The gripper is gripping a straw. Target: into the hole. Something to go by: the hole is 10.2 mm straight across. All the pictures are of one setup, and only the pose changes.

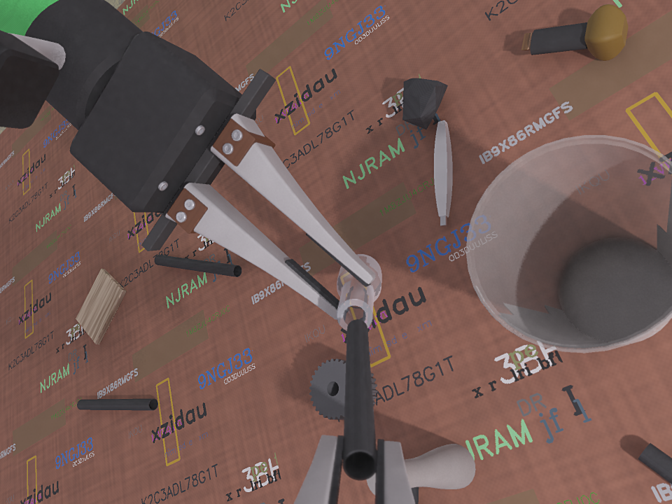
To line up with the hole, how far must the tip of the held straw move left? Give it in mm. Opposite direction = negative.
2

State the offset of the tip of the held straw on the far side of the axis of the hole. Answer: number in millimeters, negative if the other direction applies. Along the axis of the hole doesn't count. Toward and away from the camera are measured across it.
4
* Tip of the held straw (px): (357, 329)
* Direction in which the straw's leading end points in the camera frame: [0.03, -0.22, 0.97]

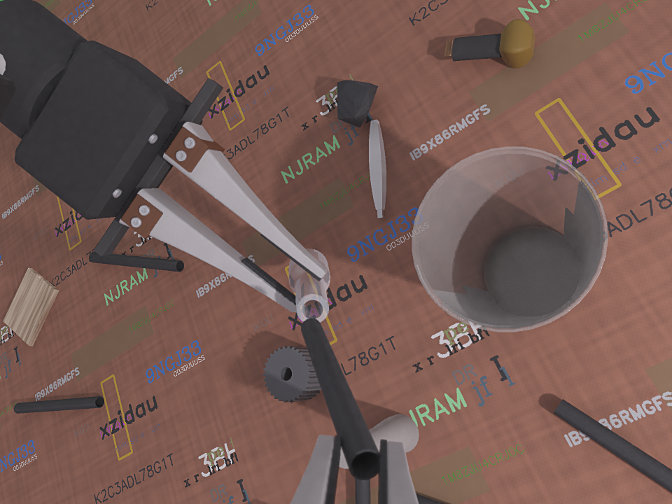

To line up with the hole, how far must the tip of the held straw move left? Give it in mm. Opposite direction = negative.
-1

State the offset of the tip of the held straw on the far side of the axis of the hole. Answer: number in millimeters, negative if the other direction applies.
-4
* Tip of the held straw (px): (311, 328)
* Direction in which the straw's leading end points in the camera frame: [-0.19, -0.23, 0.95]
